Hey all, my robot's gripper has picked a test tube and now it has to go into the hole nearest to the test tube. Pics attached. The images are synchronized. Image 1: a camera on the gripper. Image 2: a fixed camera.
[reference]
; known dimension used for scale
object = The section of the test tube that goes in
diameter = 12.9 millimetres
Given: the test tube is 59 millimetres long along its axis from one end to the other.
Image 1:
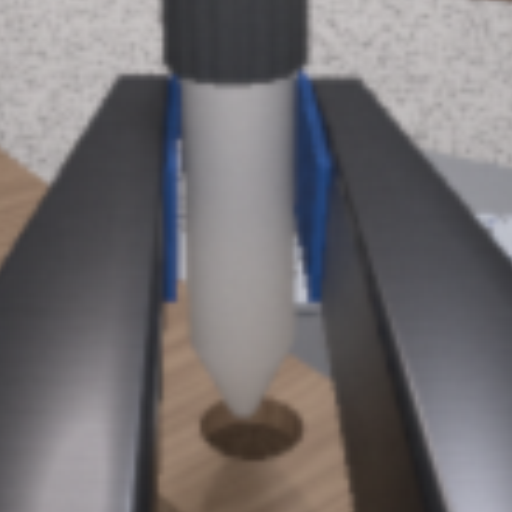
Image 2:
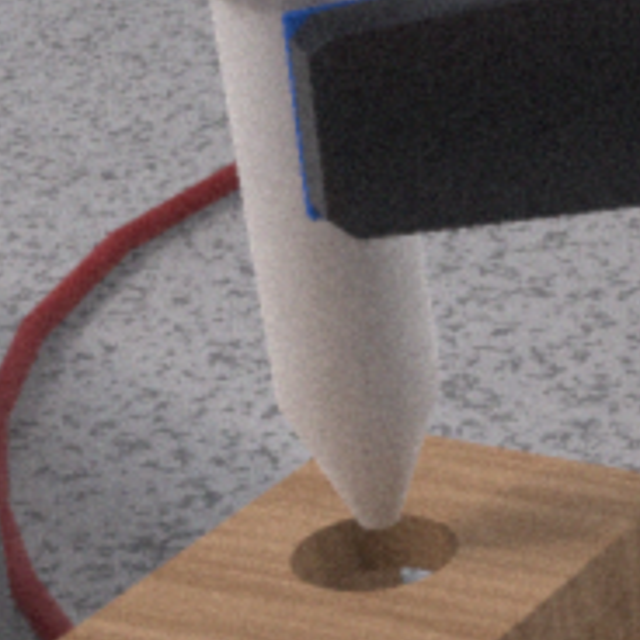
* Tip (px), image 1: (243,409)
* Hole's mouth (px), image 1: (251,426)
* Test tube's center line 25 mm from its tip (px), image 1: (240,241)
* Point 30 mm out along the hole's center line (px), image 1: (262,231)
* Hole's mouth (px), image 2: (374,551)
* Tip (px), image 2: (379,518)
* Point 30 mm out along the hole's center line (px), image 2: (330,199)
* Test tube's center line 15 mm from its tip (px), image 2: (352,349)
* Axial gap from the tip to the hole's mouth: 3 mm
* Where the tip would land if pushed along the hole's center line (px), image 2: (384,556)
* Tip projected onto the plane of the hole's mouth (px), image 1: (242,429)
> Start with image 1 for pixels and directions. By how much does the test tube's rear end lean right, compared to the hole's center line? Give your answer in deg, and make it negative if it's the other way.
-3
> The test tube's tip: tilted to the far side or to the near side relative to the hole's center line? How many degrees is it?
Near side, 2 degrees
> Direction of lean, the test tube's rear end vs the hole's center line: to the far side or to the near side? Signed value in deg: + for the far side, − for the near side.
2
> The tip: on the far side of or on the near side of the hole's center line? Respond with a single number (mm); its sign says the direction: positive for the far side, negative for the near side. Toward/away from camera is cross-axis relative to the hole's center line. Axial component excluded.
-1
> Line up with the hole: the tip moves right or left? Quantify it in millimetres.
Right, 1 mm
